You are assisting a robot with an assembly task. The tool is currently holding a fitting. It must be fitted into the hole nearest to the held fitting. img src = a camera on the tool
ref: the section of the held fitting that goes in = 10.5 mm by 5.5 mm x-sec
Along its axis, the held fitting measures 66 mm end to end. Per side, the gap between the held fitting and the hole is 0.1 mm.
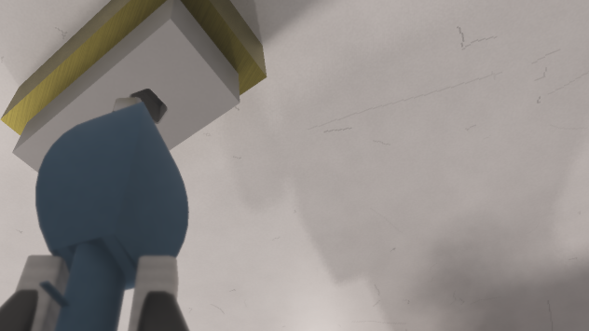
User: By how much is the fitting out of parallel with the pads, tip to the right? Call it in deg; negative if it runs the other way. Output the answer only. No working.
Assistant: 0
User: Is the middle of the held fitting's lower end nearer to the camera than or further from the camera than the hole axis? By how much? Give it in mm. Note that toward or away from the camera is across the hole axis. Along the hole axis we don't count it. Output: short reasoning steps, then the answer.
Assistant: Tip at (136, 113), hole at (150, 104)
Gap along the axis ≈ 17.9 mm
Pushed straight in, it lands at (144, 75)
Its miss has a component of 26.3 px nearer to the camera
Scale that way ≈ 3.41 px/mm
Offset = 26.3 / 3.41 = 7.7 mm
=> 7.7 mm nearer
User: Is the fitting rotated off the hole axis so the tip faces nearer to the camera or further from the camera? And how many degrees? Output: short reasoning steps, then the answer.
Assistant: If it were straight, the fitting would be seen about 33° from end-on
It's seen about 33° from end-on
Its tail end leans 33 - 33 = 0°
=> 0 degrees
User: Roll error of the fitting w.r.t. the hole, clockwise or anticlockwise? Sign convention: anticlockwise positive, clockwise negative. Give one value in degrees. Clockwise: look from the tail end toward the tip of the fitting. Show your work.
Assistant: Across its tip, its midline runs from (126, 116) to (146, 110)
Matched to the hole, that would run from (128, 119) to (144, 107)
So it's rolled about 18° clockwise
=> -18
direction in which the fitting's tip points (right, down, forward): [0.03, -0.72, 0.69]
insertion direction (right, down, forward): [0.03, -0.72, 0.69]
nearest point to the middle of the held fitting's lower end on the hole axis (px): (143, 143)
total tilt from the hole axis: 0 degrees
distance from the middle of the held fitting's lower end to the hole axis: 8.3 mm
